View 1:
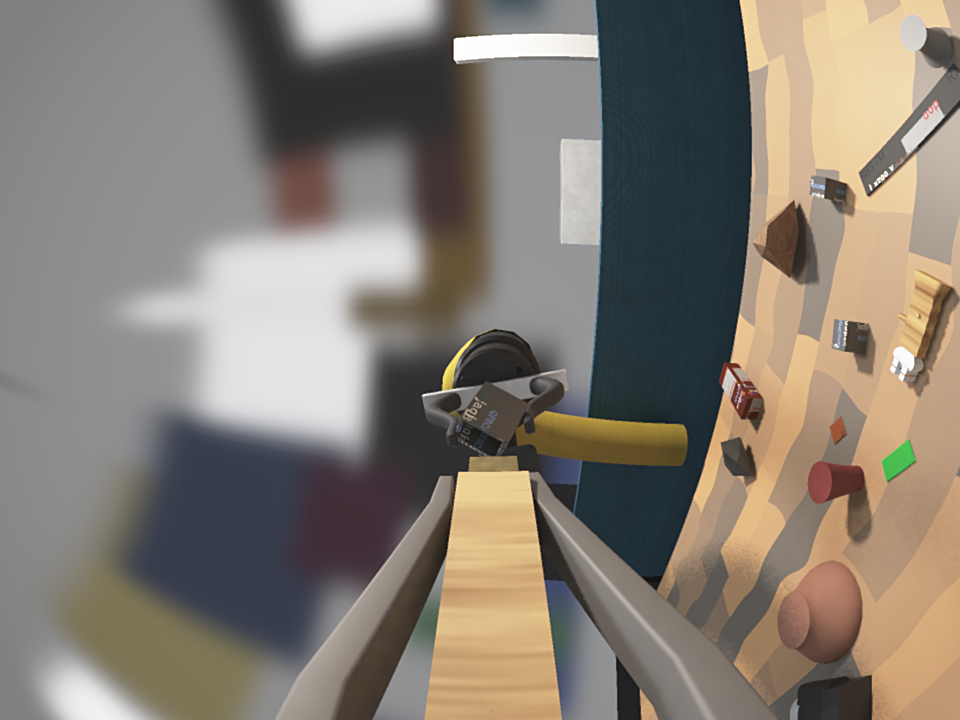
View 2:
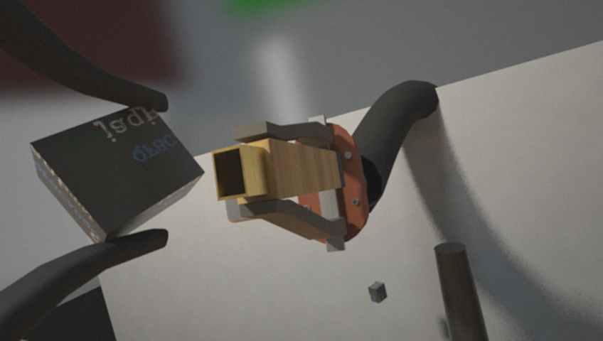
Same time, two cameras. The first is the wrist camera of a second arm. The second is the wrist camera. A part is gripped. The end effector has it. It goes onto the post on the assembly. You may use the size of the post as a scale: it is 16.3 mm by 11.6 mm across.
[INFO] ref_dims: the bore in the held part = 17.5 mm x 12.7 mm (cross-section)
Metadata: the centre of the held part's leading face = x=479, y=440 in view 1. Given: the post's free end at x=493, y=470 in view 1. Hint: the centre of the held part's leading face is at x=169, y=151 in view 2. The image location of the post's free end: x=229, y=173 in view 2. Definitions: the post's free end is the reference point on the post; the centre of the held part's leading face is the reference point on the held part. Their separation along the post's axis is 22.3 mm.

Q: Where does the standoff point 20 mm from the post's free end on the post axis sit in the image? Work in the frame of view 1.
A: x=493, y=444

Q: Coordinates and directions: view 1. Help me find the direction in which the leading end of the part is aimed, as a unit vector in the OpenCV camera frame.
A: [-0.45, 0.56, -0.70]

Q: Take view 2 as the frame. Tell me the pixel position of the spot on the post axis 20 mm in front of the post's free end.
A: x=181, y=173

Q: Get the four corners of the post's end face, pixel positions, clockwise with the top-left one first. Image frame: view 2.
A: x=211, y=151, x=240, y=144, x=248, y=196, x=217, y=201

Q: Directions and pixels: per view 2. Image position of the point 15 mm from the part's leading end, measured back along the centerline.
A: x=109, y=182

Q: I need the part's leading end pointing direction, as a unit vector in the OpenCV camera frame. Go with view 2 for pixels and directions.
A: [0.56, -0.48, 0.67]

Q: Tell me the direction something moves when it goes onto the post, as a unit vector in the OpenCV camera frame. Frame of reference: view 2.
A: [0.38, 0.00, 0.92]

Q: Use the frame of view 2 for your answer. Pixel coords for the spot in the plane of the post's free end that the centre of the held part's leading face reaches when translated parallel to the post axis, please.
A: x=224, y=155

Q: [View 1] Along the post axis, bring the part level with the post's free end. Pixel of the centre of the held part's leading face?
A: x=477, y=468

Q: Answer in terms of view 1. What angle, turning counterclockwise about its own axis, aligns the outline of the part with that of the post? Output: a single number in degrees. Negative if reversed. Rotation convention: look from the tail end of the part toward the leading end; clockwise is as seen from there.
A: -21

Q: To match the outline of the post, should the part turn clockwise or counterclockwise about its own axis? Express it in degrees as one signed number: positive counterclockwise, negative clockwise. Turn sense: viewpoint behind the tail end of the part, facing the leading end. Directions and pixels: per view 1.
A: -21

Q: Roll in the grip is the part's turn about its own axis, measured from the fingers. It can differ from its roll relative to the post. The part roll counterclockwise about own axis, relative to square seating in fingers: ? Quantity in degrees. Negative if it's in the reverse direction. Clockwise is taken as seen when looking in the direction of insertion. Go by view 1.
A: 26

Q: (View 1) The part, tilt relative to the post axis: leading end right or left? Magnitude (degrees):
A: 25° left

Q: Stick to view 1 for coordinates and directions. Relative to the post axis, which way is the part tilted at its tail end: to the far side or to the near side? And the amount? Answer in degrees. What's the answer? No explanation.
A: 23° to the near side

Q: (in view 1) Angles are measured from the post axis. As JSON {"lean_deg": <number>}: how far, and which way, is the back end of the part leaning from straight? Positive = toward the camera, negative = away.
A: {"lean_deg": 23}
